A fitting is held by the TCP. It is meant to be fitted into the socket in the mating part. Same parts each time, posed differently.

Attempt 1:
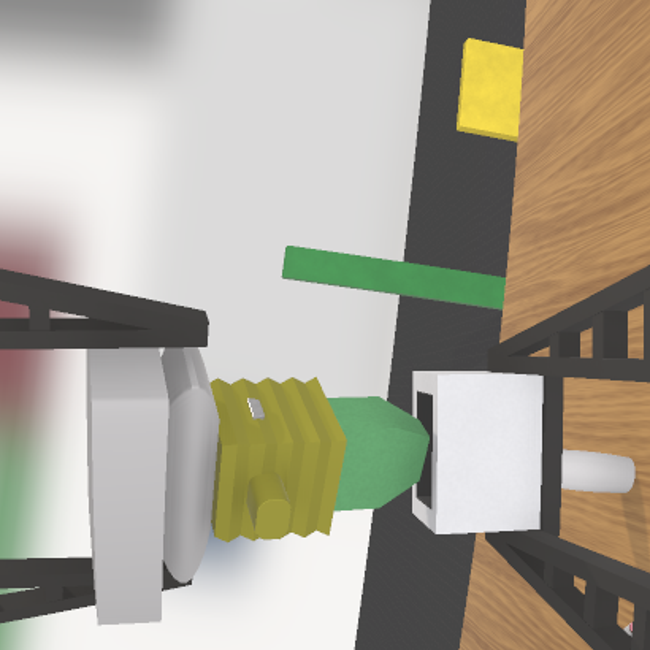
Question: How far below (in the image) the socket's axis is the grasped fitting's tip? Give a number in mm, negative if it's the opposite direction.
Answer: +0.4
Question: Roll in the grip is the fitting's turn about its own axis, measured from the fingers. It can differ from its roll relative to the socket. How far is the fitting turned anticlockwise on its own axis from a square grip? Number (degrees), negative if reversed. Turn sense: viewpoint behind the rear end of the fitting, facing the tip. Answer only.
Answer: -1
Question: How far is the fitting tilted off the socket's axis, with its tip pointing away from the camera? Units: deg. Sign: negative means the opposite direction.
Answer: +11
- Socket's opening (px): (424, 448)
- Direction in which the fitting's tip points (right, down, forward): [0.96, -0.01, 0.29]
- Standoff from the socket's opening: 1.4 mm

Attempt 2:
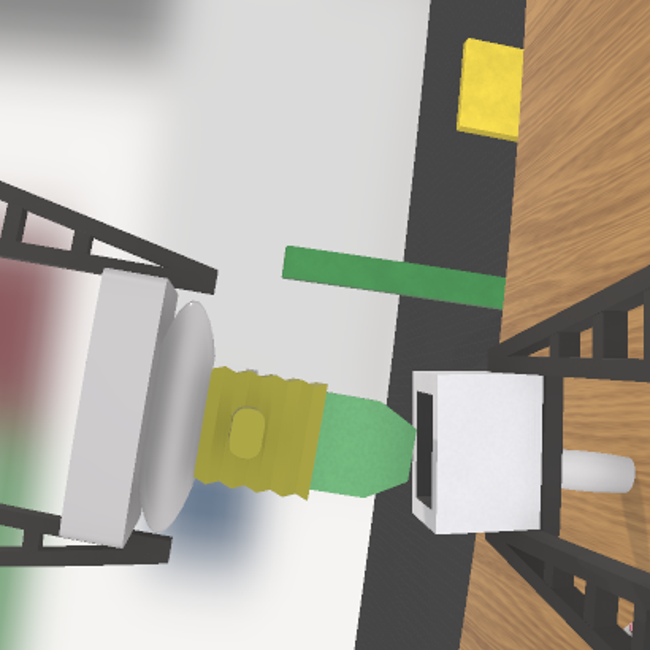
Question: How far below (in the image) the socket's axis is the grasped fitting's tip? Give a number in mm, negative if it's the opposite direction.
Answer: +1.1
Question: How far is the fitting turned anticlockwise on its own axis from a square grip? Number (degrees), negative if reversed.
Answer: 0
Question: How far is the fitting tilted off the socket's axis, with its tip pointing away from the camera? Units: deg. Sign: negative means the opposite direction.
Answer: +1
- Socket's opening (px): (424, 448)
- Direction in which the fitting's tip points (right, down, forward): [0.98, 0.18, 0.10]
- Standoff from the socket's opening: 2.8 mm

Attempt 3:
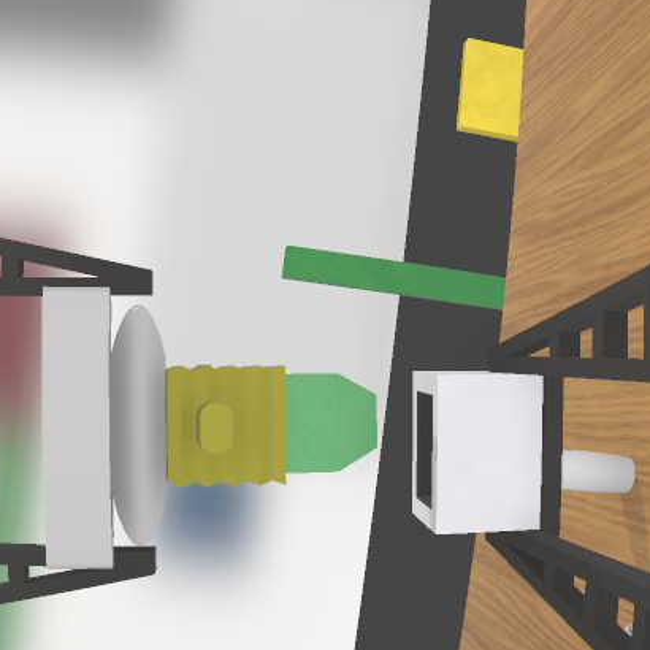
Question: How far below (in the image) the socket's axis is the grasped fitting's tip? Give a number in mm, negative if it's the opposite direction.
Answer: -6.0
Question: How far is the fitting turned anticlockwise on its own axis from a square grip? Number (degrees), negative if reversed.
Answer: +2
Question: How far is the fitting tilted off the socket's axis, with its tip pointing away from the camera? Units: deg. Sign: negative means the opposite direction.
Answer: +7
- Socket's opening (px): (424, 448)
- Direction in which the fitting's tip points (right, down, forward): [0.97, 0.00, 0.23]
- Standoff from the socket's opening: 10.3 mm

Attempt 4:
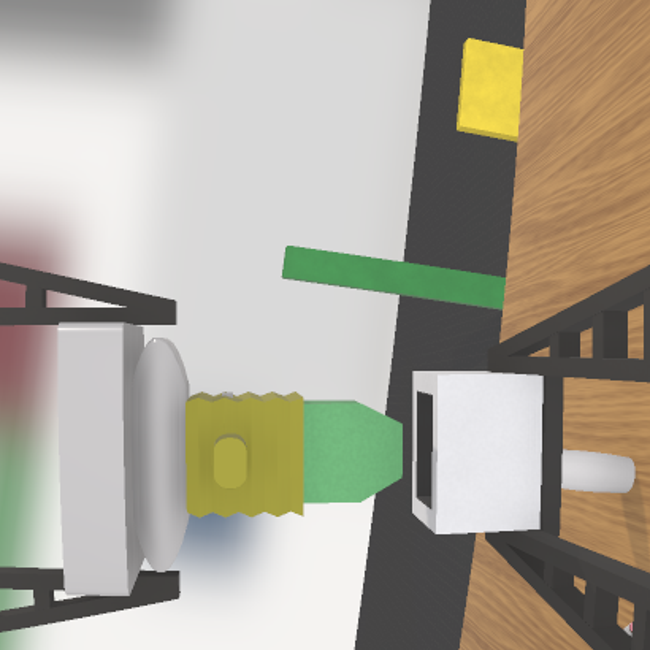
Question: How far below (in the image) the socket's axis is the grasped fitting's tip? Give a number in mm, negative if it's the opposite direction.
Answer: 0.0
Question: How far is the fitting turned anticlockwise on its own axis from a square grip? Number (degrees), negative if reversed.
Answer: 0
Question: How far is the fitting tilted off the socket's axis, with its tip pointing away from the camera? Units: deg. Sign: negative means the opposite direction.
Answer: 0
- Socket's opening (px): (424, 448)
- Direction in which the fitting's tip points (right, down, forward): [0.99, 0.00, 0.10]
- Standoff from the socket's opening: 5.2 mm

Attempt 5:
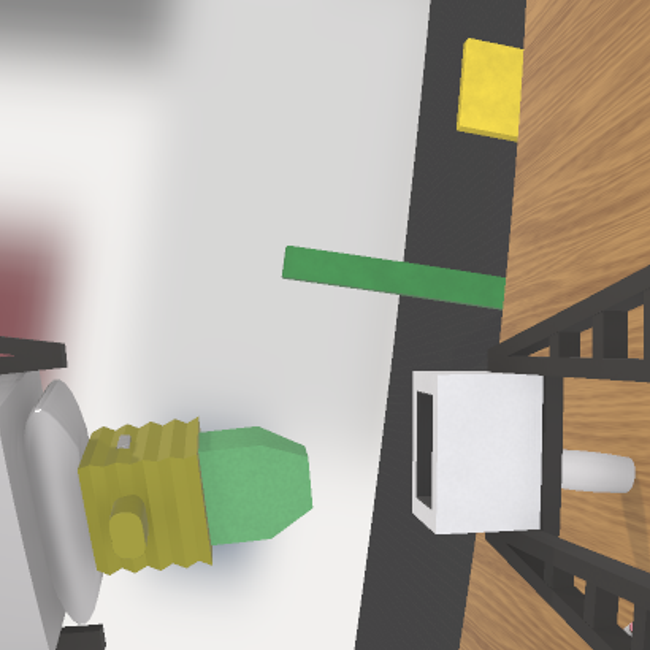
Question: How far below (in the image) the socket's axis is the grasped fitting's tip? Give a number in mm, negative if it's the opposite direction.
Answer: +5.3
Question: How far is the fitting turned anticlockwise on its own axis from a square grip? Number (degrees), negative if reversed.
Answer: -14
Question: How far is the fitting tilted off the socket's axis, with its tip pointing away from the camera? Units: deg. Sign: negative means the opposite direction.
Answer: -1
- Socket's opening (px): (424, 448)
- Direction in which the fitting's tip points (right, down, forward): [0.99, -0.10, 0.10]
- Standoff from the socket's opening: 24.4 mm

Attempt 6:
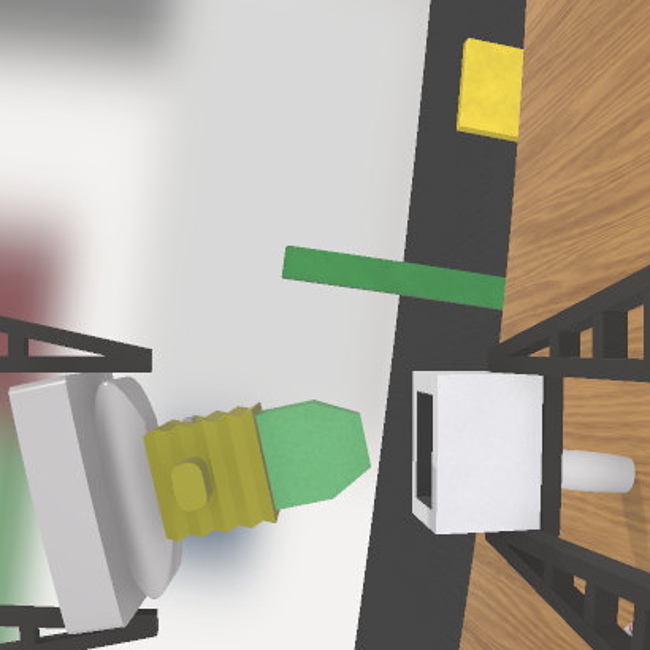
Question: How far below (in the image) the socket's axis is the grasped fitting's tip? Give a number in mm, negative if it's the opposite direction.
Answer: -2.2
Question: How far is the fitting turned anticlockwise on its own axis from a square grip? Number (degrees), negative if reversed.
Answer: -1
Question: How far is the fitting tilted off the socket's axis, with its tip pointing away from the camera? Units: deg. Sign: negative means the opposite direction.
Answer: -8
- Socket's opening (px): (424, 448)
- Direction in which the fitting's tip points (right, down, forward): [0.98, -0.20, -0.01]
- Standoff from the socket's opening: 12.1 mm

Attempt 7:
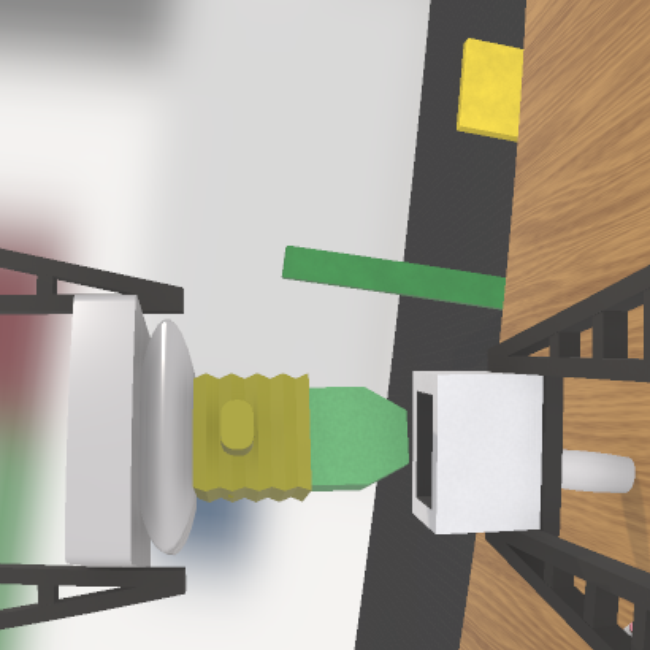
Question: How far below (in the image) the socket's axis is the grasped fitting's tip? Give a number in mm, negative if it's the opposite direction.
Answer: -2.1
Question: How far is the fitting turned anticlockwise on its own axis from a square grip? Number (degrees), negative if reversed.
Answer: +11
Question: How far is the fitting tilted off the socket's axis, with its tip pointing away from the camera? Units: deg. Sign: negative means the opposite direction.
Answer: 0
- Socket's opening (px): (424, 448)
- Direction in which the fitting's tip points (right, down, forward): [0.99, 0.00, 0.10]
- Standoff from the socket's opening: 3.9 mm

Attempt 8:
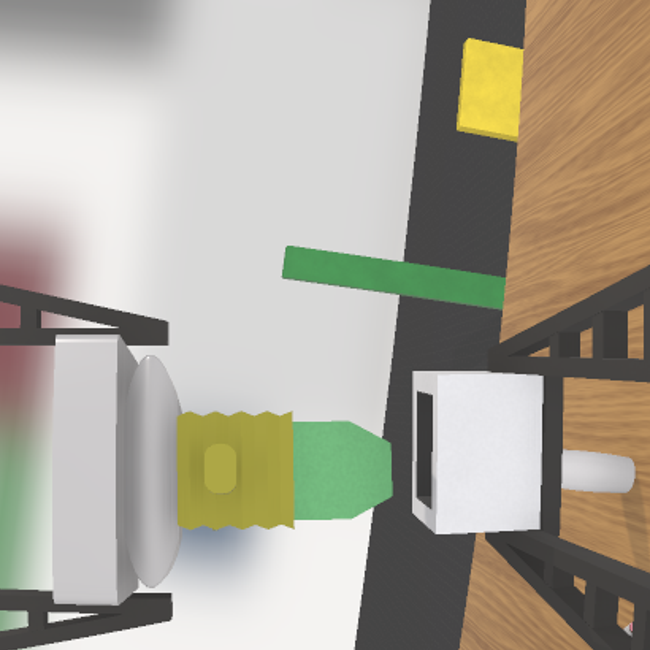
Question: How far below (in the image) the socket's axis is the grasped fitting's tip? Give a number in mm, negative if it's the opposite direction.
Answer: +4.3
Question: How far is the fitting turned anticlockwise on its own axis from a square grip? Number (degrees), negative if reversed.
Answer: +9
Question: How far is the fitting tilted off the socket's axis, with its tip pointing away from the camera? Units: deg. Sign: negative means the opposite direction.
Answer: 0
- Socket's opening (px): (424, 448)
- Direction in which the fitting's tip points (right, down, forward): [0.99, 0.00, 0.10]
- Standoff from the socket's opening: 7.1 mm
